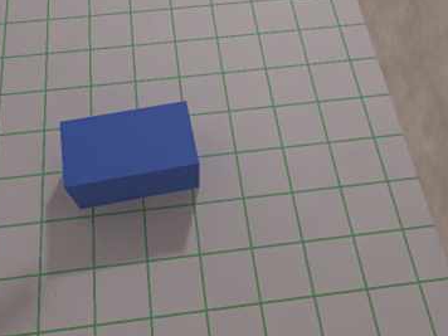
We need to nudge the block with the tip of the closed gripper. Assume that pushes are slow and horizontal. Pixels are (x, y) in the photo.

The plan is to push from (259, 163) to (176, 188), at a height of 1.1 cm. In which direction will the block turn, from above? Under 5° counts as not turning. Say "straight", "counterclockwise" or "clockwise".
clockwise
